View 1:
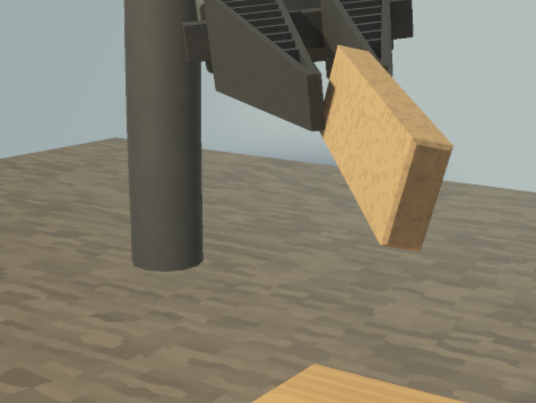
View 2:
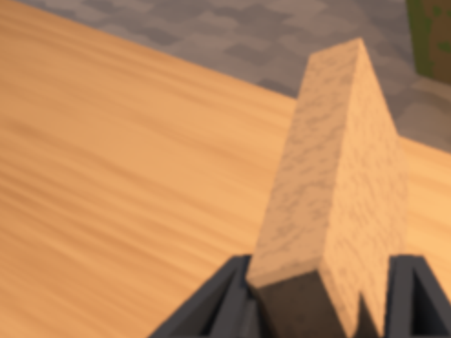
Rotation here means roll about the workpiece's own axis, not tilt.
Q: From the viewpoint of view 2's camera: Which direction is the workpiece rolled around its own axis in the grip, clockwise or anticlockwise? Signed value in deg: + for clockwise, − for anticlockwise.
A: -19
